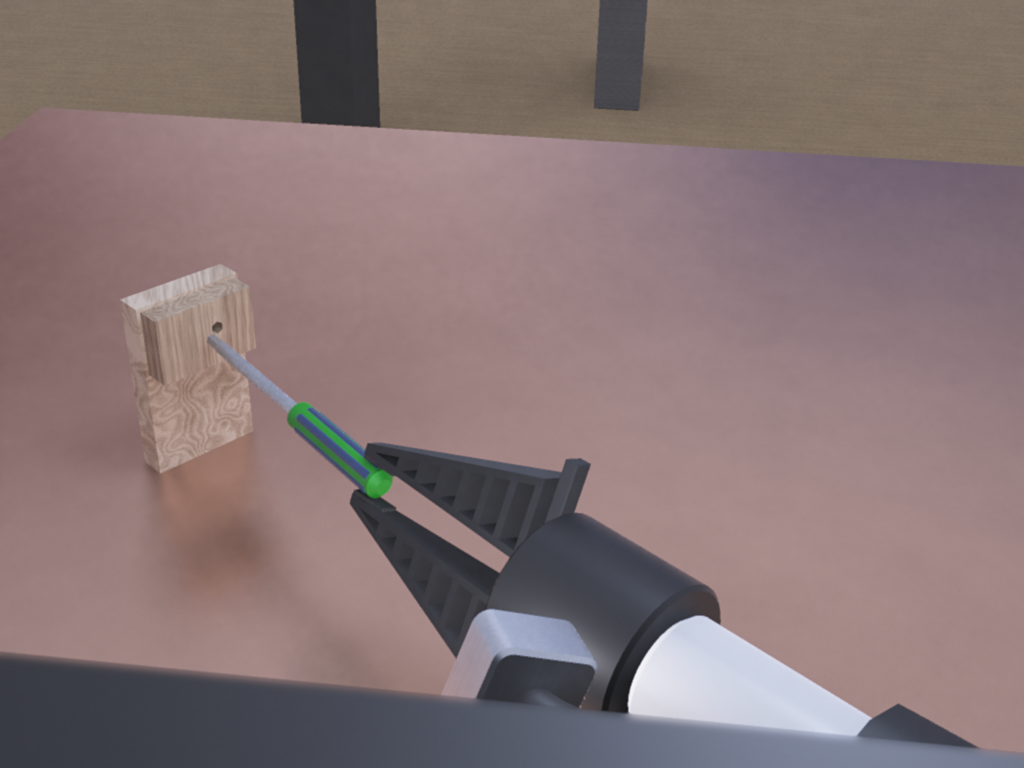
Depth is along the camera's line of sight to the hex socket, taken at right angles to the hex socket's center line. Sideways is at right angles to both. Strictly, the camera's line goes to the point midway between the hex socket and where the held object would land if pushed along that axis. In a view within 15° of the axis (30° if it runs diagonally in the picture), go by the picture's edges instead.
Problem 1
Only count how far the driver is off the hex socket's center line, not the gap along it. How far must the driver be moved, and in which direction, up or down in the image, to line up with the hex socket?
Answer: 6.2 mm up
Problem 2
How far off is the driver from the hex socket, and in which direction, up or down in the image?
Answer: 6.2 mm down
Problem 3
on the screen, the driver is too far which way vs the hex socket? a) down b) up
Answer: a
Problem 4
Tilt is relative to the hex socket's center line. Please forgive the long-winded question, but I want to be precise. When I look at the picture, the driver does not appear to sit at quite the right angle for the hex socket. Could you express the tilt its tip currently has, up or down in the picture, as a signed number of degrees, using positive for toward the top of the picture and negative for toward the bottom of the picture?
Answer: +5°
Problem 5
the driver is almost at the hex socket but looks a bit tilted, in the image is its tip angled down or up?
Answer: its tip is angled up.
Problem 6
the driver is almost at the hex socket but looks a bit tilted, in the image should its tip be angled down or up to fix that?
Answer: its tip should be angled down.
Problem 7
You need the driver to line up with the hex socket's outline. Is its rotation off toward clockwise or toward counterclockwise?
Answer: It's off toward clockwise.
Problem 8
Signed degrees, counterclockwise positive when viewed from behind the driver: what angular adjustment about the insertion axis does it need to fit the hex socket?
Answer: +24
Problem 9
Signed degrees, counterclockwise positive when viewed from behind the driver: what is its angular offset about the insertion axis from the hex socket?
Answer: -24
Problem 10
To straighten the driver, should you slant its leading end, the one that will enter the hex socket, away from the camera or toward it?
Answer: toward
